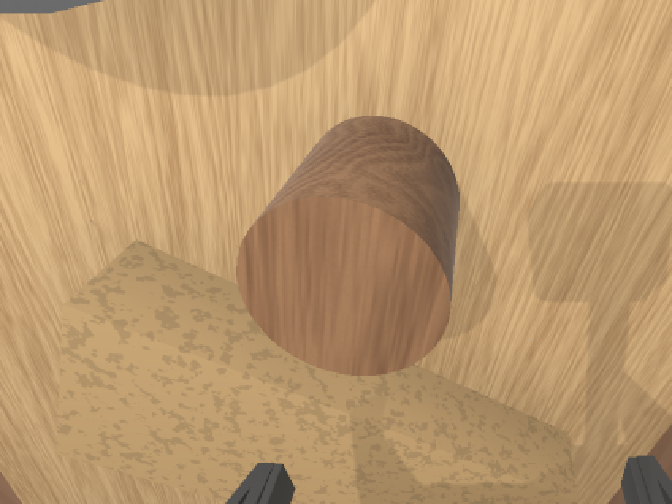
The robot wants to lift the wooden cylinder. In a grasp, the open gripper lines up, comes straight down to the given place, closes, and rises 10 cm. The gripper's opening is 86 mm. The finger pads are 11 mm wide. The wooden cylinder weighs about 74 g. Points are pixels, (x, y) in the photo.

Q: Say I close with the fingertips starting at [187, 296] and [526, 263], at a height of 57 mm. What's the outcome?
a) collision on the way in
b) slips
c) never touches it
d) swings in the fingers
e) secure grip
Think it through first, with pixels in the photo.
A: Way in: clear.
The fingers overlap it by 4 mm from their tips.
Width at the pads: 50 mm
Once gripped, the pads press on it head-on.
Weight: about 74 g
Center of mass: [368, 241], 3 mm horizontally from the middle of where it's gripped
The pads can hold that.
Answer: e
